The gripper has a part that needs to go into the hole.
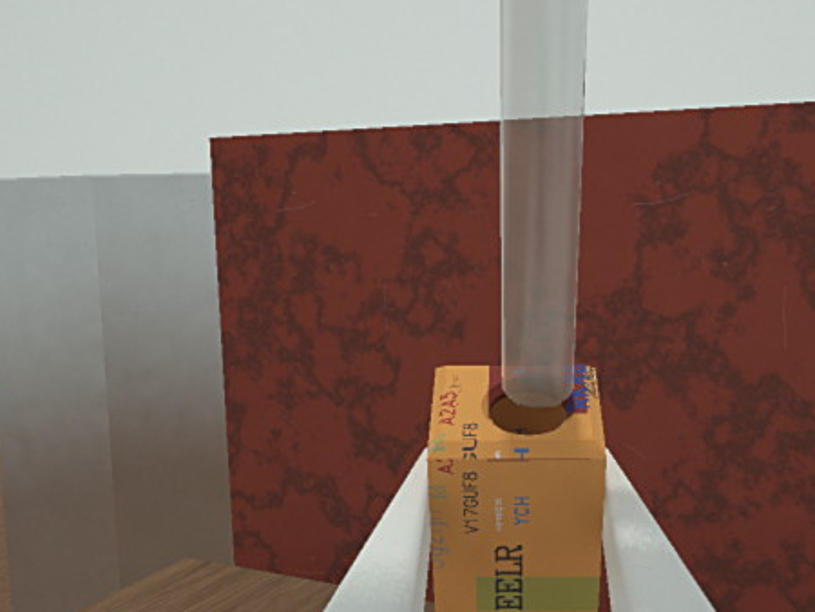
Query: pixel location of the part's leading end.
[537, 388]

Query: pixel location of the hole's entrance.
[528, 405]

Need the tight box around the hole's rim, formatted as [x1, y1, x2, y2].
[489, 382, 567, 429]

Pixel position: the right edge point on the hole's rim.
[567, 405]

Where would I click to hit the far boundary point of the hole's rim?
[528, 382]

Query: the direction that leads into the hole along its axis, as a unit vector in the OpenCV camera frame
[0.01, 0.87, 0.50]

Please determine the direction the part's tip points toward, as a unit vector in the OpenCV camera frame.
[0.01, 0.85, 0.52]

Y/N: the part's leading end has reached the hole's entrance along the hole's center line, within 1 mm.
yes

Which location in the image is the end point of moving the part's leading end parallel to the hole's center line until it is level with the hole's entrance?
[537, 391]

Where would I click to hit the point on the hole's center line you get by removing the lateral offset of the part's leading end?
[528, 402]

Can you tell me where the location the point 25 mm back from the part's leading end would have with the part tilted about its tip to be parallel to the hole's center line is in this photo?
[539, 270]

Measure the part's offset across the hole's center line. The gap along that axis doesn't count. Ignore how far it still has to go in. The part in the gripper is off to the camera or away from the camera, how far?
Away from the camera, 4 mm.

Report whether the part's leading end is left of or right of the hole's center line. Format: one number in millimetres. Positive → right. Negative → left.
2

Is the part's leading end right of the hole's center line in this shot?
yes

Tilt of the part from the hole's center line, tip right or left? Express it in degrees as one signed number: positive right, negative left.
0

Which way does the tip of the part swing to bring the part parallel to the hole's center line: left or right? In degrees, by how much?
0°
